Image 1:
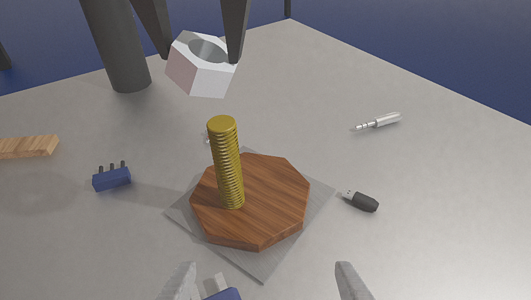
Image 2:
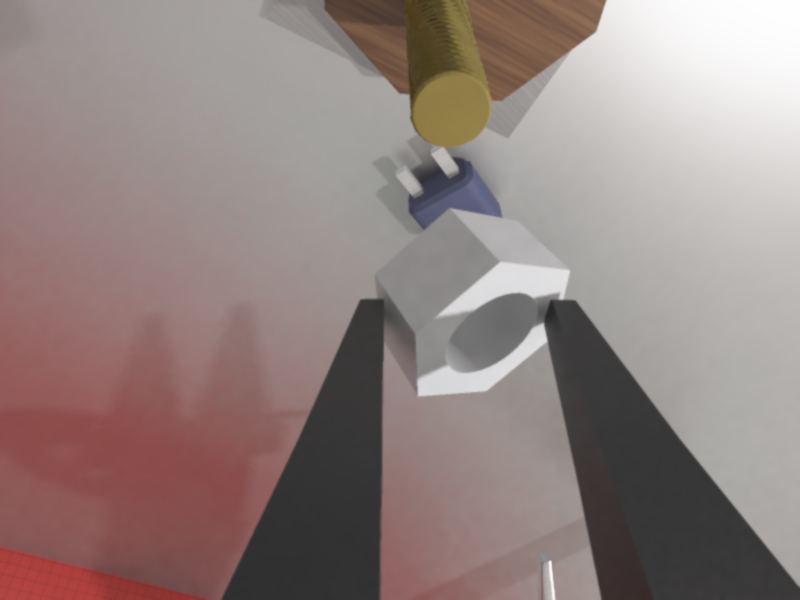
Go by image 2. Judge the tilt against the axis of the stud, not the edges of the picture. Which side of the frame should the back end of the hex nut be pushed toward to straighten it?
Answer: Left

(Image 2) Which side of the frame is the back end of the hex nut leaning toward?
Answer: Right

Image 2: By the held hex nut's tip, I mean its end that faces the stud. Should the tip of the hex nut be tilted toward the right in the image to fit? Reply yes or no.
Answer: yes

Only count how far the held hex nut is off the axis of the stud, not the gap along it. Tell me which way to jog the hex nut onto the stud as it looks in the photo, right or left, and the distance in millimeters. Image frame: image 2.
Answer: Right, 6.3 millimeters

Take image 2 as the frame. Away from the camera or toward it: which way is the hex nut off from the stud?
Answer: away

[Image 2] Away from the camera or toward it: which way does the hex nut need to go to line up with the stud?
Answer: toward
